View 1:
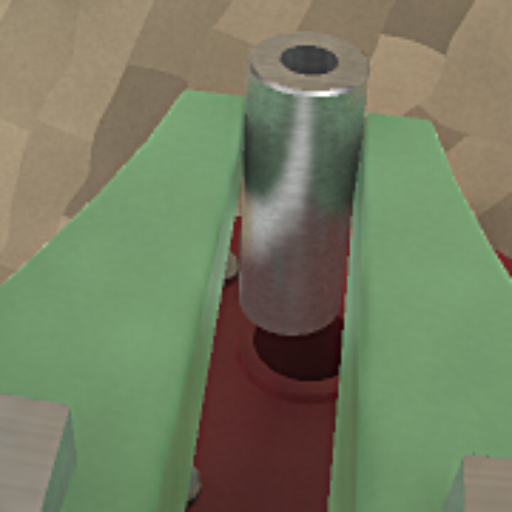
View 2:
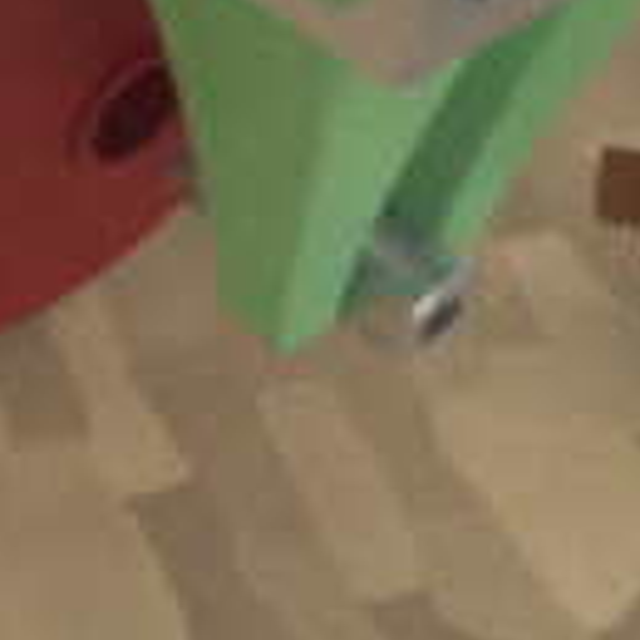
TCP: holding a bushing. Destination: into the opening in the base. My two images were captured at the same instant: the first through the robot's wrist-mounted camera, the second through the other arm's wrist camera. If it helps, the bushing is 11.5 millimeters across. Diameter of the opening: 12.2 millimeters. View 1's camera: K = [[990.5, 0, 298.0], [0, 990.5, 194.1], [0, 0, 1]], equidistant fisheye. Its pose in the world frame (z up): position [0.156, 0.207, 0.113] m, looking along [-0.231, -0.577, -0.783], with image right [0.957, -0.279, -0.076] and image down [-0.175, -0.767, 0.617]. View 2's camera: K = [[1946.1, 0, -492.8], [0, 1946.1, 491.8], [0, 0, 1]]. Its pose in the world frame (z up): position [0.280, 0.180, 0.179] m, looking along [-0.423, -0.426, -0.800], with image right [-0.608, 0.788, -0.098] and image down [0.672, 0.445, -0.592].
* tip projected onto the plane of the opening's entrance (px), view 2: (157, 104)
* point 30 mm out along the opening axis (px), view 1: (338, 131)
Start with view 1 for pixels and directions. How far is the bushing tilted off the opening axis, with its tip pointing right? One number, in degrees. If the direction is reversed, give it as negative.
2
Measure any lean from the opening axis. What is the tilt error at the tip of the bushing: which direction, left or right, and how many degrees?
Right, 2°
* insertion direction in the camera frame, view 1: [-0.10, 0.78, 0.62]
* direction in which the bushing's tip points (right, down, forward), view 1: [-0.06, 0.78, 0.62]
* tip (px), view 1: (289, 297)
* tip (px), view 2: (202, 141)
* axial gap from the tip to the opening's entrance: 6.8 mm
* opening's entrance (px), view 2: (138, 113)
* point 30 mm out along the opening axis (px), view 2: (351, 288)
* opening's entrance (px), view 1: (305, 341)
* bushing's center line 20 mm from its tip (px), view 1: (301, 153)
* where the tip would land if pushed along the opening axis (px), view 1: (284, 339)
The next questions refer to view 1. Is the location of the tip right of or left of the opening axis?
left
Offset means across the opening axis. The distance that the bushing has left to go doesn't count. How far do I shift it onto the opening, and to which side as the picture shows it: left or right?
2.5 mm to the right
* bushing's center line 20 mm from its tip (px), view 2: (352, 253)
